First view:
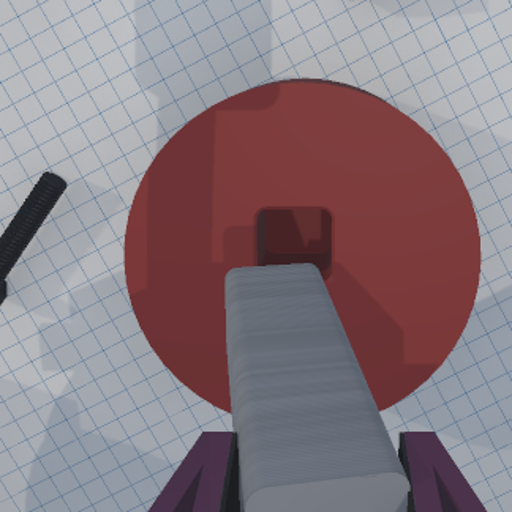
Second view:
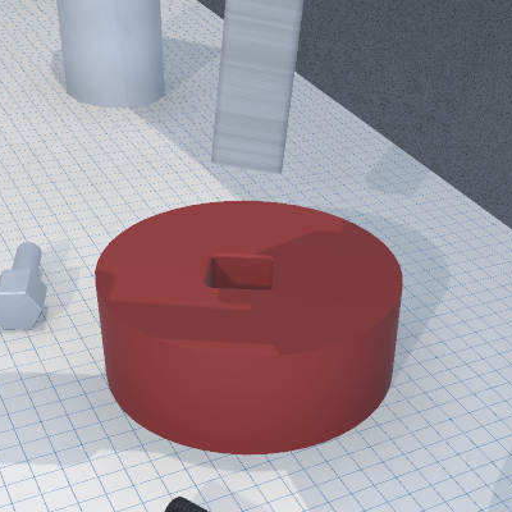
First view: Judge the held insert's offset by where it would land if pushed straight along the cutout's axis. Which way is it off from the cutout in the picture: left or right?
Left
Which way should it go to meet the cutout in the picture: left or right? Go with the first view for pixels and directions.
Right
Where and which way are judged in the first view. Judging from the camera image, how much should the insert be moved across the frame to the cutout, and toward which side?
3 mm toward the right
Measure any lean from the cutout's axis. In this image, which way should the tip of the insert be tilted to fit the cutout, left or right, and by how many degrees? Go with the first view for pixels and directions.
Right, 11 degrees
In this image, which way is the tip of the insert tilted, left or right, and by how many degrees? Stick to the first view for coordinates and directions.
Left, 11 degrees
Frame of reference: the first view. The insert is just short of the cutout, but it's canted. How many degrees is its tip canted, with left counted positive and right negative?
+11°
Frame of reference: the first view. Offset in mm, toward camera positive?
-3 mm
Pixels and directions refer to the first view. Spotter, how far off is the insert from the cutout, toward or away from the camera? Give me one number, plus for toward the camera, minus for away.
-3 mm
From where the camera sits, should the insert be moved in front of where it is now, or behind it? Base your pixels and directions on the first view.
in front
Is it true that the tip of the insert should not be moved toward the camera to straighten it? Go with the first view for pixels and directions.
Yes
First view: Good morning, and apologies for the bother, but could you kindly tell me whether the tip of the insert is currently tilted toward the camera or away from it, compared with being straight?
Toward
